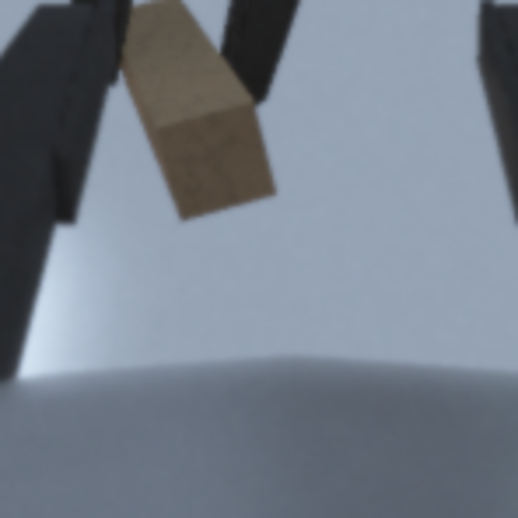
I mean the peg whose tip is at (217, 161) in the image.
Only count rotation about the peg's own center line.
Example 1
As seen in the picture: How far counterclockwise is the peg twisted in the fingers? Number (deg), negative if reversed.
24.8
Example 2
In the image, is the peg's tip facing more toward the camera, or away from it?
Toward
